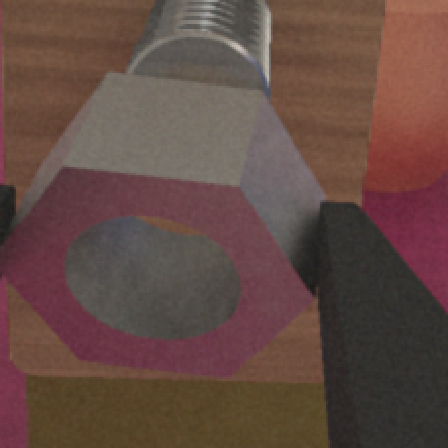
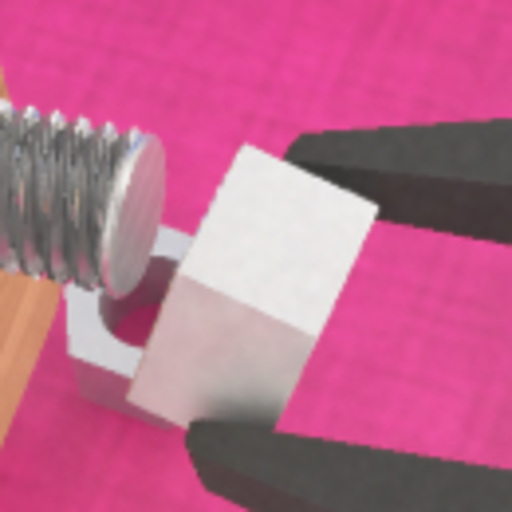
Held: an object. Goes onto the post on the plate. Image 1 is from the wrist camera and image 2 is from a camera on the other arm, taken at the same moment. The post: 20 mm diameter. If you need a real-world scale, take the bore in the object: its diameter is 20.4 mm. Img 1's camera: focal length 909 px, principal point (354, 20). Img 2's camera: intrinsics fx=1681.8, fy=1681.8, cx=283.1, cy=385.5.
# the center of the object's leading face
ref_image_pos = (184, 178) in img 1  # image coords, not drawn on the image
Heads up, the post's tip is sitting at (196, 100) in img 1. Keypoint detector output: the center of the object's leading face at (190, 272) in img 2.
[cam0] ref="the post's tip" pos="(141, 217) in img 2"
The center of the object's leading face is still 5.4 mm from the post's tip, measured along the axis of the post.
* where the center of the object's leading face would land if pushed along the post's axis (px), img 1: (188, 159)
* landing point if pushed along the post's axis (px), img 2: (147, 263)
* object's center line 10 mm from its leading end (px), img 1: (167, 235)
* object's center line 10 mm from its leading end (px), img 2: (266, 308)

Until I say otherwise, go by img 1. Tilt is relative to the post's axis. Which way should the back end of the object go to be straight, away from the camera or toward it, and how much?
Toward the camera, 14 degrees.
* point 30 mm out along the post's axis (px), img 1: (172, 225)

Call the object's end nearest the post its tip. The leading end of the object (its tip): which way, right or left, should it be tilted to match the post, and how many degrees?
Left, 5°

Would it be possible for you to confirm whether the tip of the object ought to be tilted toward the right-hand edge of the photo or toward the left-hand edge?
It ought to be tilted toward the left-hand edge.

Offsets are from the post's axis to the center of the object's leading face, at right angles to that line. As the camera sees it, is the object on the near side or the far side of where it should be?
the far side

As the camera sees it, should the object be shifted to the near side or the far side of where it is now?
the near side
